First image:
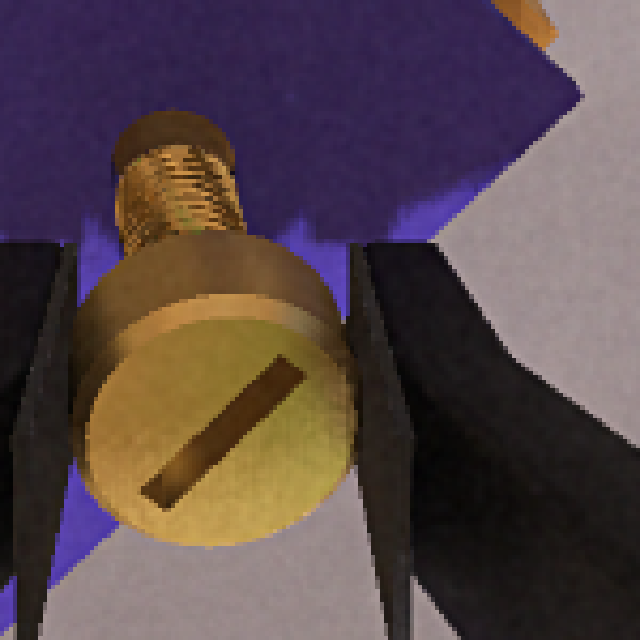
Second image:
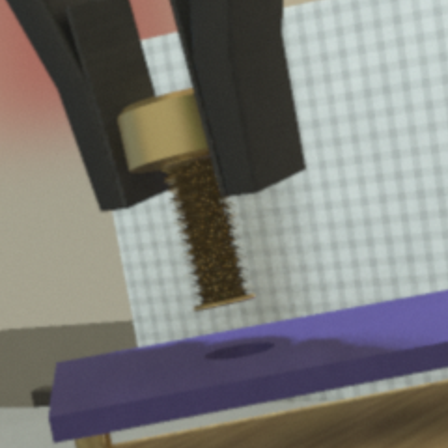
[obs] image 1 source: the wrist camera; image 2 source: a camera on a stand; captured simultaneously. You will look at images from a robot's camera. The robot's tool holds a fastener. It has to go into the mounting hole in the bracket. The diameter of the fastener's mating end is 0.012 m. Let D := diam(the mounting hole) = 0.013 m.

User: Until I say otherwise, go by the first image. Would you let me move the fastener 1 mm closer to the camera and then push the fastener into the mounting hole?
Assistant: Not yet. That move goes the wrong way. Tilt the fastener's rear end 7° left and 3° closer to the camera, pivoting on its tip. Shift the fastener 1 mm farther from the camera. Then push it straight in.
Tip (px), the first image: (175, 195)
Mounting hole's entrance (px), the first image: (173, 168)
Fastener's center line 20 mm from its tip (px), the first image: (197, 308)
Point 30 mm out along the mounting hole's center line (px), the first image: (164, 316)
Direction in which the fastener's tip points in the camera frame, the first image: [-0.12, -0.34, 0.93]
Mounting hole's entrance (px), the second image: (239, 350)
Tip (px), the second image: (225, 305)
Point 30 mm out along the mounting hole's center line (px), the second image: (210, 186)
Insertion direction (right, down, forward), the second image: [0.17, 0.96, 0.22]
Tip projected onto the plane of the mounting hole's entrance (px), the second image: (233, 352)
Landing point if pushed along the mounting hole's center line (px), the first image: (177, 158)

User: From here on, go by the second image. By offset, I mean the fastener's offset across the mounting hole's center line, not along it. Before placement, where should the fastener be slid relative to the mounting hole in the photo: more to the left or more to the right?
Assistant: It should be slid more to the right.

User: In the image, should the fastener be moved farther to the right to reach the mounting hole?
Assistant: Yes
